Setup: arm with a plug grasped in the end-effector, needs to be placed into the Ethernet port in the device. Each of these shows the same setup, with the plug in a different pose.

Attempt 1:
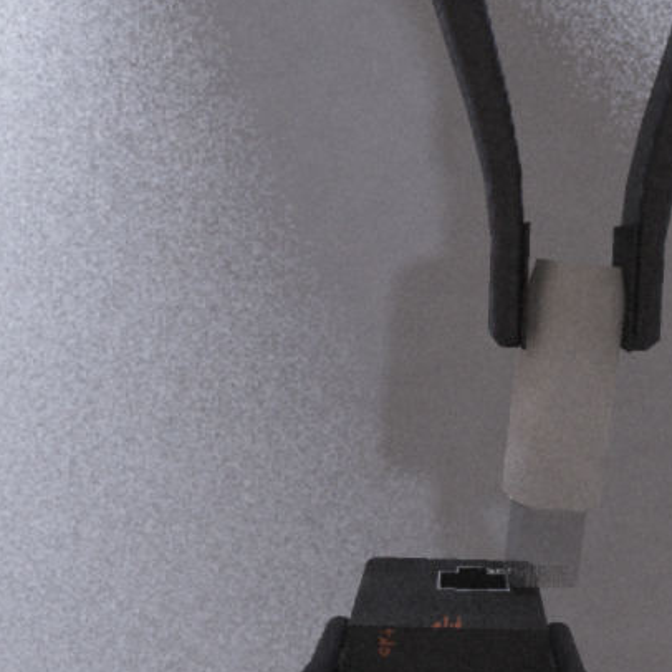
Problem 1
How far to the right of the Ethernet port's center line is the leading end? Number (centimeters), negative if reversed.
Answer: 1.16

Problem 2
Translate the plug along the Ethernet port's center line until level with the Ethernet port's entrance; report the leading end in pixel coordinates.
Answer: [538, 583]

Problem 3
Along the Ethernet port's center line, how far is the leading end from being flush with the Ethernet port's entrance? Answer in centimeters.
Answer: 0.07 cm

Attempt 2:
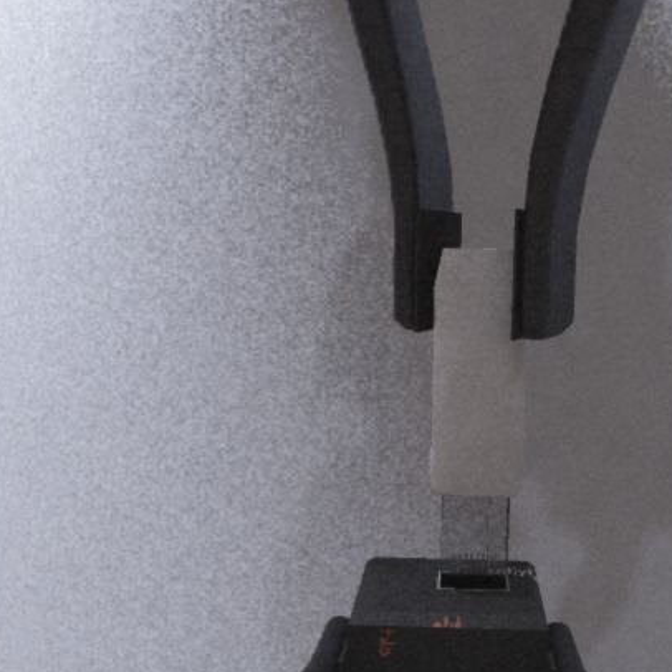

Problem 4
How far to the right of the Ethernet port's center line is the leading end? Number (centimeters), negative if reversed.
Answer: 0.00

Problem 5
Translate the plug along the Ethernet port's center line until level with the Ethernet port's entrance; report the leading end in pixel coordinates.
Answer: [473, 580]

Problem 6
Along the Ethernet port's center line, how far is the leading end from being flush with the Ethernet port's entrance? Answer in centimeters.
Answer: 0.23 cm

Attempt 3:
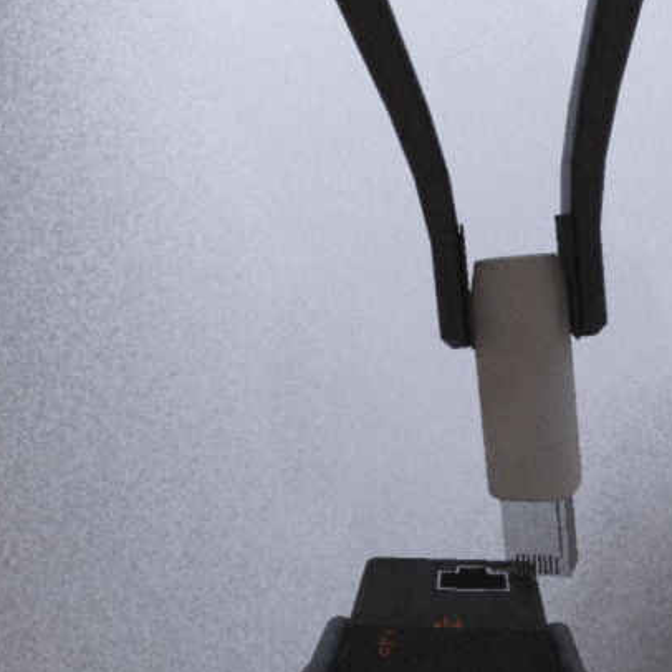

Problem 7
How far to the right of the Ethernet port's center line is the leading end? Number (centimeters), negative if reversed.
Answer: 1.24

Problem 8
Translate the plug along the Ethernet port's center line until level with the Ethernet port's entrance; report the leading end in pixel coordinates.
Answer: [542, 576]

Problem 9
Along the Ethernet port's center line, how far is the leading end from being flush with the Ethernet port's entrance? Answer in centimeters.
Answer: 0.16 cm
